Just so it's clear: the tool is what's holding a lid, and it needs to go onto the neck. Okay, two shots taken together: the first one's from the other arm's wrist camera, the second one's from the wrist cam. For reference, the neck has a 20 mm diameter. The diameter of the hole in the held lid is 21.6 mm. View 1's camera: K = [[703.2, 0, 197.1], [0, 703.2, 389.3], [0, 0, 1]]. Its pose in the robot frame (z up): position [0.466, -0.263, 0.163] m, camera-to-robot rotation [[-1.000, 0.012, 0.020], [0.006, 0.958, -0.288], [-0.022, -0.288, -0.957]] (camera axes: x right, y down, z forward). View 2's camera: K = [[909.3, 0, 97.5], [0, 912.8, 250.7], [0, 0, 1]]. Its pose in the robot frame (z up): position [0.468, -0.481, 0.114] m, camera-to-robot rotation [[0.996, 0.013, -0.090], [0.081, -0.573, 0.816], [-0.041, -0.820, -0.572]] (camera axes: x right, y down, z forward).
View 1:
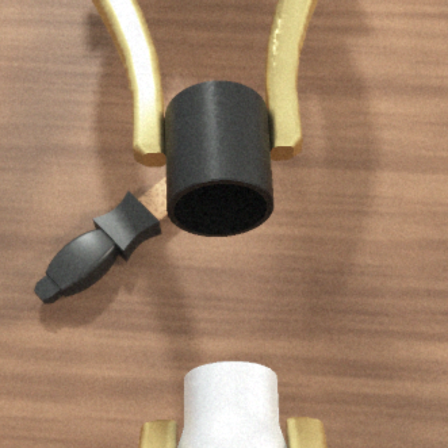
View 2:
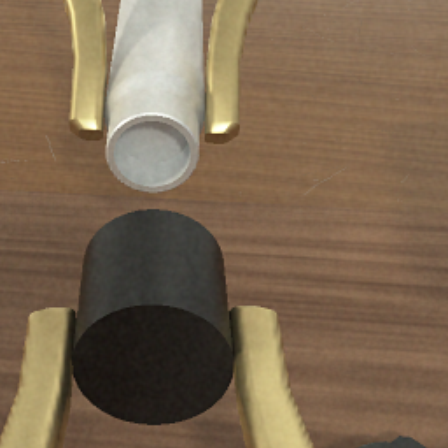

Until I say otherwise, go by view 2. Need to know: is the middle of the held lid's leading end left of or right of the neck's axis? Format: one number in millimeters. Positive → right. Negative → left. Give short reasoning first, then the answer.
Leading end at (153, 267), neck at (152, 154)
Gap along the axis ≈ 40.7 mm
Pushed straight on, it lands at (159, 147)
Its miss has a component of 6.6 px right
Scale that way ≈ 4.7 px/mm
Offset = 6.6 / 4.7 = 1.4 mm
Final answer: 1.4

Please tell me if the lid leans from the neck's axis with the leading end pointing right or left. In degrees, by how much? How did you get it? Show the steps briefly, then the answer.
Leading end at (153, 267)
20 mm back along its center line: (152, 342)
If it were straight, that would be at (149, 346)
The difference has a component of 3.1 px right
At about 6.29 px/mm, that's 3.1 / 6.29 = 0.5 mm
Its rear end leans asin(0.5 / 20) = 1° that way, so its leading end points left
Final answer: 1° left
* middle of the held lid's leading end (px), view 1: (220, 210)
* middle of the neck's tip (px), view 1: (230, 377)
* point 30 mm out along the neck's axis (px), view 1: (227, 255)
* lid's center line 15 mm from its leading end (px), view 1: (217, 155)
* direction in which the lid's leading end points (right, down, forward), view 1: [0.03, 0.95, -0.30]
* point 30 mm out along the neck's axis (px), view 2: (146, 239)
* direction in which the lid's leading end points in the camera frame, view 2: [0.05, -0.58, 0.81]
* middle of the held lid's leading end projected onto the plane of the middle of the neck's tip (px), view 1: (223, 374)
